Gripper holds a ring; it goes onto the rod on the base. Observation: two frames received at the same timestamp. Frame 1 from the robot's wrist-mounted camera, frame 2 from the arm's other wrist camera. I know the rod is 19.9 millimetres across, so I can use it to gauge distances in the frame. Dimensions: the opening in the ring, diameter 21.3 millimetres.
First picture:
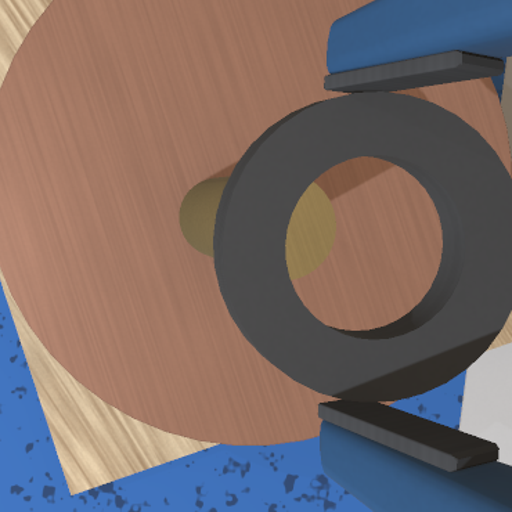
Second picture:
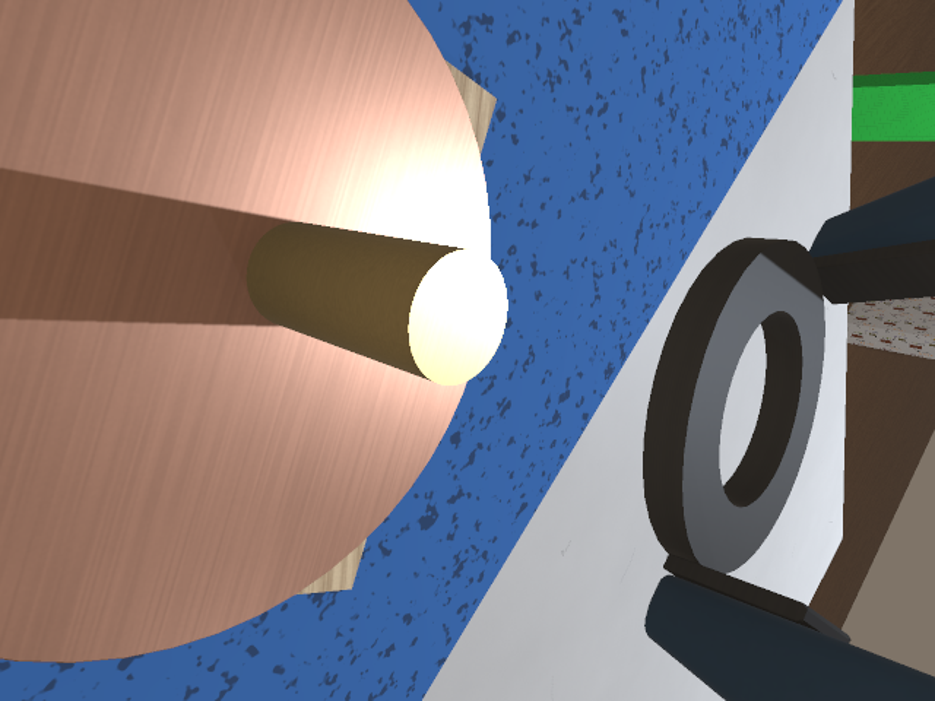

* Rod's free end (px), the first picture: (282, 225)
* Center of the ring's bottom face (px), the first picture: (357, 243)
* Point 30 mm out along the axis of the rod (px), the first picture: (362, 237)
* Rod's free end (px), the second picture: (461, 318)
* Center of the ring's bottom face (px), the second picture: (726, 401)
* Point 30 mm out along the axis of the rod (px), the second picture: (646, 367)
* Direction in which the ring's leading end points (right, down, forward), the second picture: [-0.71, -0.17, 0.68]
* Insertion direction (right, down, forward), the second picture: [-0.71, -0.22, 0.67]
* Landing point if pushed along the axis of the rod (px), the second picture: (478, 333)
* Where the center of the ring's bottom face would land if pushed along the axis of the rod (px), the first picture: (257, 227)

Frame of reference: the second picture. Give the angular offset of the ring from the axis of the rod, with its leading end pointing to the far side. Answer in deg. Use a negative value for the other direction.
1

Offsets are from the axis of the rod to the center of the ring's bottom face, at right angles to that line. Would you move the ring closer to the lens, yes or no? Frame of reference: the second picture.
Yes

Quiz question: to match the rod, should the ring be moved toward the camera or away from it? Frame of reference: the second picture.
Toward it

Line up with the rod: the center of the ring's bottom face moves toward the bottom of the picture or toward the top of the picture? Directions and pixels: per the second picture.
Up

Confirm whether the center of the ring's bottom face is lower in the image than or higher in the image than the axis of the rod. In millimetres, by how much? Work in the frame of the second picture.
Lower, 1 mm

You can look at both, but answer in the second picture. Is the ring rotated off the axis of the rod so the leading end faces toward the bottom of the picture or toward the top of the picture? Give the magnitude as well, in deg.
Down, 3°

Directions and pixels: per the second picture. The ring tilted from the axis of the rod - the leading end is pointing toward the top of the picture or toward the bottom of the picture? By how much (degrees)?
Down, 3°

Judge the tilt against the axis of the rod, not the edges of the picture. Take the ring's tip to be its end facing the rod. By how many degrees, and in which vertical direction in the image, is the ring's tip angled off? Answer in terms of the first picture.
2° up

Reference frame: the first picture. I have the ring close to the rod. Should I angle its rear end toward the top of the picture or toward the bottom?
Top
